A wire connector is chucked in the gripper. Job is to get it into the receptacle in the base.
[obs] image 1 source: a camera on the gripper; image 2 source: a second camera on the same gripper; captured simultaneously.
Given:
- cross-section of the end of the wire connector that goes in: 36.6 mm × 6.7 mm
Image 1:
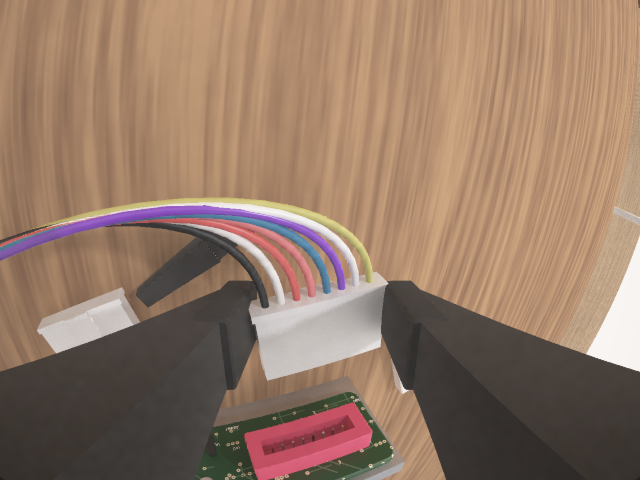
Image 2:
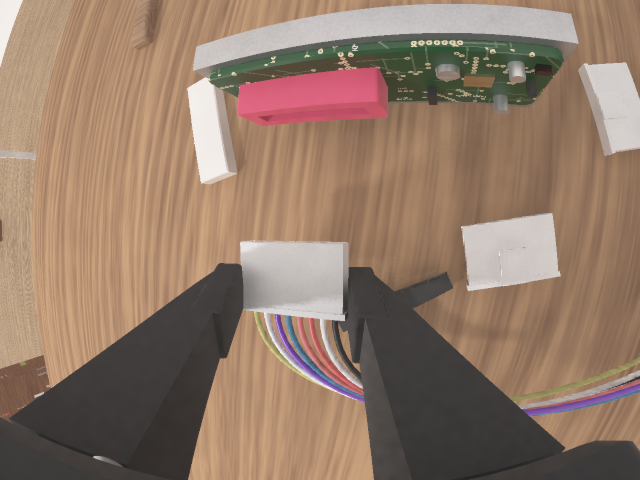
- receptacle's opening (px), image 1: (308, 435)
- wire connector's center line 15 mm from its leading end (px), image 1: (320, 320)
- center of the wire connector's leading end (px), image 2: (292, 241)
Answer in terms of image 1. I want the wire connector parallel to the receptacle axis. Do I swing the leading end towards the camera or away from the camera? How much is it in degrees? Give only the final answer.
0.9° towards
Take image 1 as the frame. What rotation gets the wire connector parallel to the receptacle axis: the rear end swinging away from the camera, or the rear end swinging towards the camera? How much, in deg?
0.9° away
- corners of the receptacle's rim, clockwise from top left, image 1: (259, 440), (347, 414), (355, 427), (264, 455)
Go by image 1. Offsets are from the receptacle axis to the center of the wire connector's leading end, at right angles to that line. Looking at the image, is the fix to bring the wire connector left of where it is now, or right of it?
The fix is to bring it left.
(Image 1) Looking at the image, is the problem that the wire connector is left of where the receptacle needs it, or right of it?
It's right of it.
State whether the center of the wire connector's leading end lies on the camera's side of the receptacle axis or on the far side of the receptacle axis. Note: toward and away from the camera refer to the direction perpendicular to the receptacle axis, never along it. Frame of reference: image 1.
far side
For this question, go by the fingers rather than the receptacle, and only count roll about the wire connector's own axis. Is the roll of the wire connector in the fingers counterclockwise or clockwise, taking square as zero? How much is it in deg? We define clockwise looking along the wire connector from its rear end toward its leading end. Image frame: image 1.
20.6° counterclockwise
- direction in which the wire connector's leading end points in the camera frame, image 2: [-0.01, -1.00, -0.07]
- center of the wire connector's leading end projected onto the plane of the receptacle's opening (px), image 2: (296, 116)
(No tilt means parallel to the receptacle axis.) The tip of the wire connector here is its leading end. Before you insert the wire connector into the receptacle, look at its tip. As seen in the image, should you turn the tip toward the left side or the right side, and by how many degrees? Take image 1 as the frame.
The left side, 2.3 degrees
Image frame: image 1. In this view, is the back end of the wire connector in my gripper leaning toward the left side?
Yes
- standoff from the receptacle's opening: 42.3 mm
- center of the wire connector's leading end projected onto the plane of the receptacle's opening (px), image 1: (321, 430)
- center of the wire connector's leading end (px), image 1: (322, 357)
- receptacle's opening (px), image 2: (311, 114)
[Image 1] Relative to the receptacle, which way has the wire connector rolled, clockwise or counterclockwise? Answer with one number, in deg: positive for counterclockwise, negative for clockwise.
-1.4
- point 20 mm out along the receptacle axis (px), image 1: (307, 406)
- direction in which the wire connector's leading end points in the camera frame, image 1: [0.04, 0.90, 0.43]
